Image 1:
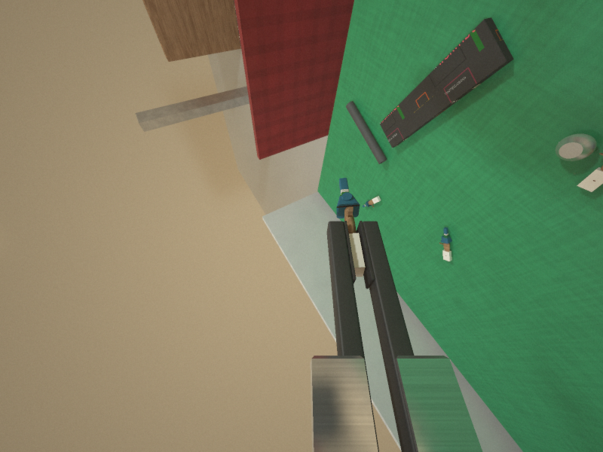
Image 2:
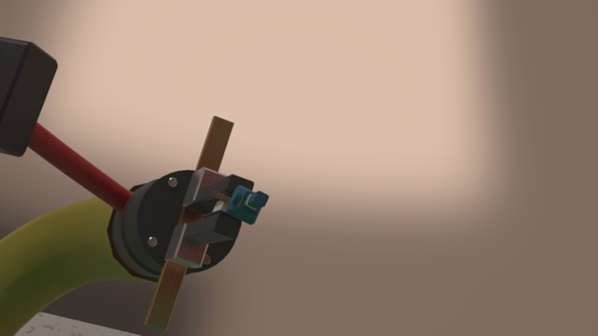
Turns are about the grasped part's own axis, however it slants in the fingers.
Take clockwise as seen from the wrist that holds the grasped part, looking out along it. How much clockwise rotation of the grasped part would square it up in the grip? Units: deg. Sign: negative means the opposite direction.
7
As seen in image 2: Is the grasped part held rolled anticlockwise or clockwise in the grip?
Clockwise
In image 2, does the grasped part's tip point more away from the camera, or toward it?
Toward
